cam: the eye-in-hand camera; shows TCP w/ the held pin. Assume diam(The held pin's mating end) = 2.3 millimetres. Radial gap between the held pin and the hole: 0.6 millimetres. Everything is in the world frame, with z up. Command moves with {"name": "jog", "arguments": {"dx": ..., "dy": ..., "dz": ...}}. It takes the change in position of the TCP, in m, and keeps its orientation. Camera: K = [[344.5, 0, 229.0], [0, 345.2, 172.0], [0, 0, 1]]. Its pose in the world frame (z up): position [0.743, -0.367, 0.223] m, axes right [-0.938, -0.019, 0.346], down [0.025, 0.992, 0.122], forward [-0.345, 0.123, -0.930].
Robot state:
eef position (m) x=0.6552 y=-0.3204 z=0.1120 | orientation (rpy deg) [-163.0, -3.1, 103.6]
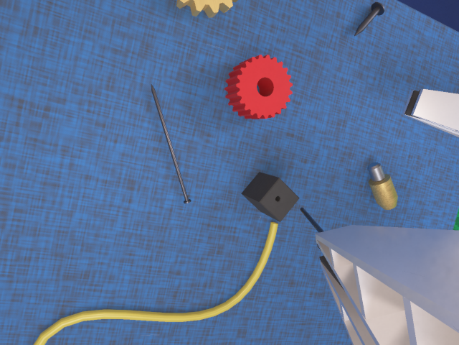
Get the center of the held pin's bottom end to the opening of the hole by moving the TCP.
{"name": "jog", "arguments": {"dx": 0.0012, "dy": -0.0003, "dz": -0.0251}}
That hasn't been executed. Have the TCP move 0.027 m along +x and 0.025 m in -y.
{"name": "jog", "arguments": {"dx": 0.0270, "dy": -0.0250, "dz": 0.0000}}
